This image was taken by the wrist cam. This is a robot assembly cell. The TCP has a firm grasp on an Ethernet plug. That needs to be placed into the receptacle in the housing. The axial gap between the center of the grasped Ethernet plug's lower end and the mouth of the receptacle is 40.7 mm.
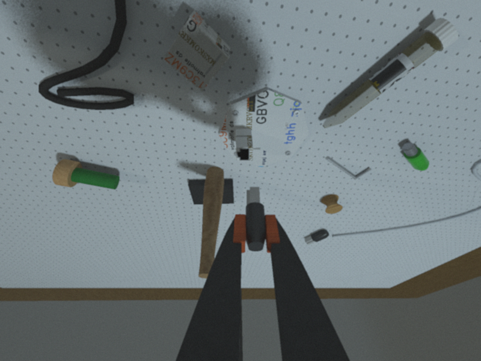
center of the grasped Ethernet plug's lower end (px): (254, 191)
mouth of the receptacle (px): (244, 154)
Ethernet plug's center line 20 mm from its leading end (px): (254, 215)
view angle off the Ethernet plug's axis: 50°
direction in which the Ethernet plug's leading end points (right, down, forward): [0.01, -0.71, 0.70]
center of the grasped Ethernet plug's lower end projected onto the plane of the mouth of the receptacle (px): (251, 154)
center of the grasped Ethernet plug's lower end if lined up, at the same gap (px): (246, 191)
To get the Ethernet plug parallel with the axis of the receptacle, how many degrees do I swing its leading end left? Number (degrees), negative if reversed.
2
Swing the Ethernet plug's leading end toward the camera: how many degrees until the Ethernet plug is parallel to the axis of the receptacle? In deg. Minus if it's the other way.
1
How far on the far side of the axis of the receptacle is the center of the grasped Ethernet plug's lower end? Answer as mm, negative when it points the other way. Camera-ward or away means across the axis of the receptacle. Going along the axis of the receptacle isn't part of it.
0.6
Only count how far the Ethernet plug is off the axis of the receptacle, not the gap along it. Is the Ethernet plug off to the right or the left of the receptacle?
It's off to the right.
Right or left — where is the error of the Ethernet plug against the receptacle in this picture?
Right
